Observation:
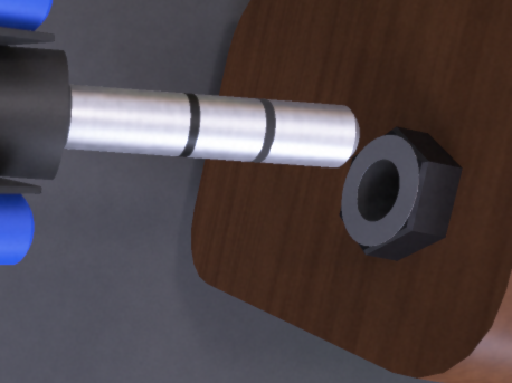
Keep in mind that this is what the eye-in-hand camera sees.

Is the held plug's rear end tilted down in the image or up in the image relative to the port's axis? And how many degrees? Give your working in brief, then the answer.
Leading end at (347, 137)
30 mm back along its center line: (55, 115)
If it were straight, that would be at (64, 78)
The difference has a component of 38.7 px down in the image
At about 10.36 px/mm, that's 38.7 / 10.36 = 3.7 mm
Its rear end leans asin(3.7 / 30) = 7° that way, so its leading end points up in the image
Answer: 7 deg down
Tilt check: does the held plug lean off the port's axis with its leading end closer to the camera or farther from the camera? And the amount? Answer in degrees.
3 deg closer
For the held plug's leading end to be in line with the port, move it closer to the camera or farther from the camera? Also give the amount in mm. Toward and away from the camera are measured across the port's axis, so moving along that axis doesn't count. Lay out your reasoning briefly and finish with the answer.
Leading end at (347, 137), port at (377, 190)
Gap along the axis ≈ 8.8 mm
Pushed straight in, it lands at (424, 153)
Its miss has a component of 34.8 px closer to the camera
Scale that way ≈ 6.15 px/mm
Offset = 34.8 / 6.15 = 5.7 mm
Answer: 5.7 mm farther
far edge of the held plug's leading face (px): (335, 135)
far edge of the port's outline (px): (358, 185)
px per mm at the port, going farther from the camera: 5.7
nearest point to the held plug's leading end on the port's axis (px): (305, 176)
